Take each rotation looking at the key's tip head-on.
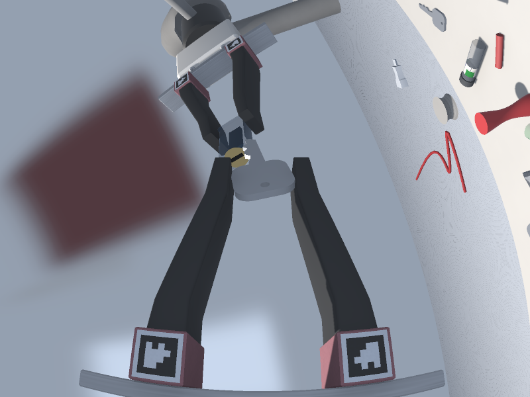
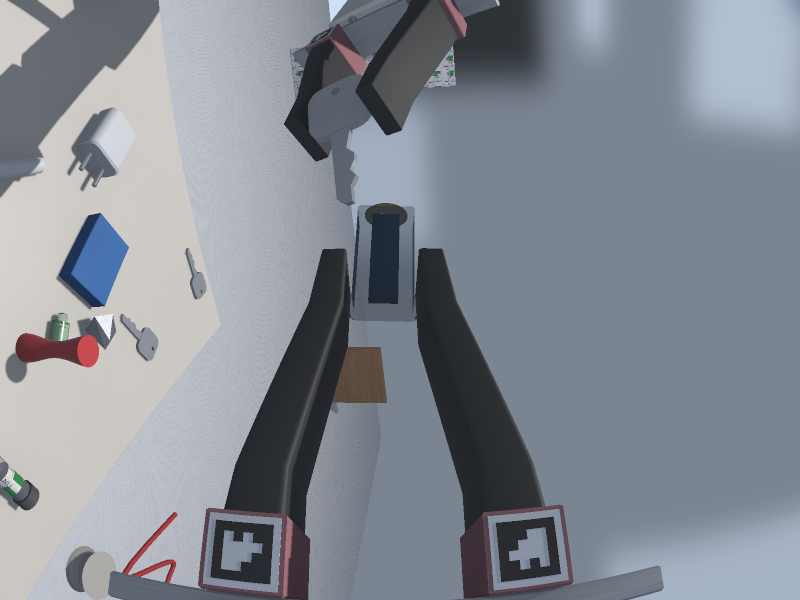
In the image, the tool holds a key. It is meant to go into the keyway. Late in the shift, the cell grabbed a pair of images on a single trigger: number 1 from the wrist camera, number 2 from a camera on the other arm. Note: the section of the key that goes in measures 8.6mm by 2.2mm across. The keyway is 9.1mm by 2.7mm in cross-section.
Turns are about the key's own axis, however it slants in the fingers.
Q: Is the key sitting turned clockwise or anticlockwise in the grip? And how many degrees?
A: clockwise, 7°
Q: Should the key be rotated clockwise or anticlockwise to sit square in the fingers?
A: anticlockwise
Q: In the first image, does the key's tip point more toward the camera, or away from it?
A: away
